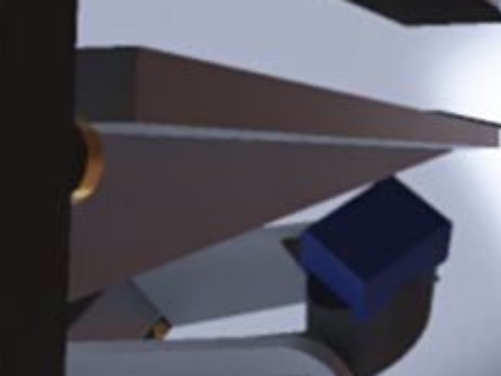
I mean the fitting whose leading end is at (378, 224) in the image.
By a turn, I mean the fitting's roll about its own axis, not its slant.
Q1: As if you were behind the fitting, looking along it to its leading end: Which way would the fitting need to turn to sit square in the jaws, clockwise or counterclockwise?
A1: clockwise
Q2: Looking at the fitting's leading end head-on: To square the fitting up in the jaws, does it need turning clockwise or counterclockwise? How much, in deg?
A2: 19.5° counterclockwise
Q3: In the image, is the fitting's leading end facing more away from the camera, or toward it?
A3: toward
